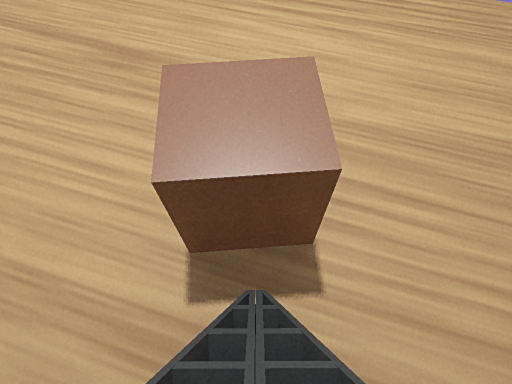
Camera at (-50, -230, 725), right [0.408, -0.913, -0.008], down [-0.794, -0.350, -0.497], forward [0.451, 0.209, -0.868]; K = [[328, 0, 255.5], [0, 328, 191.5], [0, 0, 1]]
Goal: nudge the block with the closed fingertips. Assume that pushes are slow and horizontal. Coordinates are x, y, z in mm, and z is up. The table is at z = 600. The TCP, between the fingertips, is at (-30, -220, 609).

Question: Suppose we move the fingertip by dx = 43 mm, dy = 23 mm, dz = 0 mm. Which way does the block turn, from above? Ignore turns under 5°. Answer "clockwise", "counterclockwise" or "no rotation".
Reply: no rotation

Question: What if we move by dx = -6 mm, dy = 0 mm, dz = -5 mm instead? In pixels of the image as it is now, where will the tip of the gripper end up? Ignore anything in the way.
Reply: (248, 326)

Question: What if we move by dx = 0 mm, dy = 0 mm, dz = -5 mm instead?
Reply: (256, 309)
